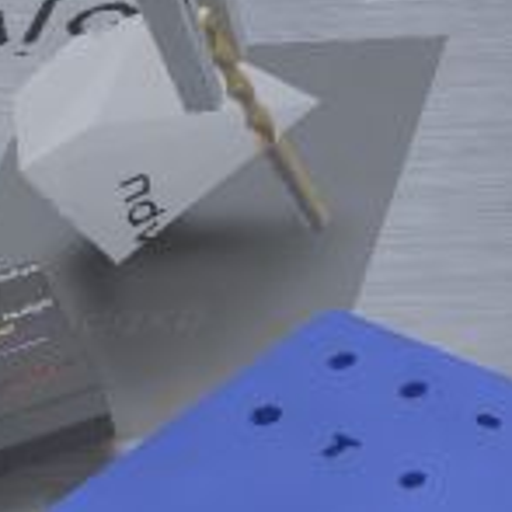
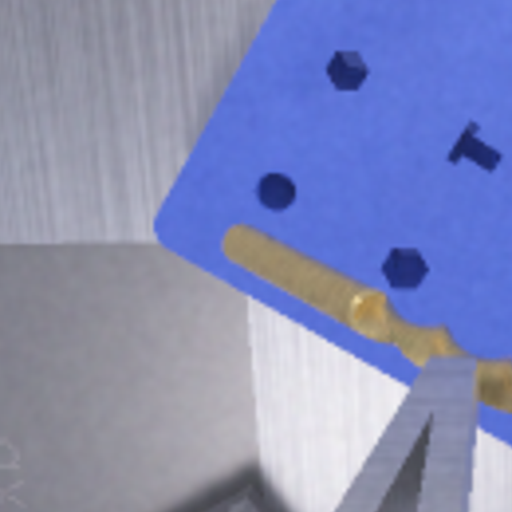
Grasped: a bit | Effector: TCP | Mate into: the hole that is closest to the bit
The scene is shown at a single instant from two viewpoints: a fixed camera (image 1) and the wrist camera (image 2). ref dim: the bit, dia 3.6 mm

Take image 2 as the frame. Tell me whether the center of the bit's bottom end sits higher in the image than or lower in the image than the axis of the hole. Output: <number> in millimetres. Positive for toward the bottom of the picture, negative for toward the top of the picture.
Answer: -1
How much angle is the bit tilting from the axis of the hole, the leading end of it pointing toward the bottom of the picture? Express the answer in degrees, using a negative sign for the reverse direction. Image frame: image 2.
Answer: 1
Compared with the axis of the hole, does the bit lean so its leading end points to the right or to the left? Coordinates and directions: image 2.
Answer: left
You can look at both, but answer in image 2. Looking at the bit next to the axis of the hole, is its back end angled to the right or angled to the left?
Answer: right
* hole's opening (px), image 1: [341, 360]
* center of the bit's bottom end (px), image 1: [316, 220]
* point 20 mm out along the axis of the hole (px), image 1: [315, 244]
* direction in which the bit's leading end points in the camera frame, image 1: [0.12, 0.43, 0.89]
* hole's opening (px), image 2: [276, 192]
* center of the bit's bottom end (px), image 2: [240, 242]
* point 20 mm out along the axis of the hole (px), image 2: [247, 242]
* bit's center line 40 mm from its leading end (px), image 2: [466, 363]
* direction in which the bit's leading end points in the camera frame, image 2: [-0.53, -0.30, 0.79]
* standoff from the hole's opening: 24 mm
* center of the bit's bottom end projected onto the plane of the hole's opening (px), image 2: [275, 182]
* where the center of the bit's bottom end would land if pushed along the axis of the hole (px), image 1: [348, 359]
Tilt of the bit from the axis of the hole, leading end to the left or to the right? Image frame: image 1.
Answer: right
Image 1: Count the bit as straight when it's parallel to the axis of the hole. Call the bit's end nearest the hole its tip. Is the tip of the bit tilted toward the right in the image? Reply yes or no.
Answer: yes
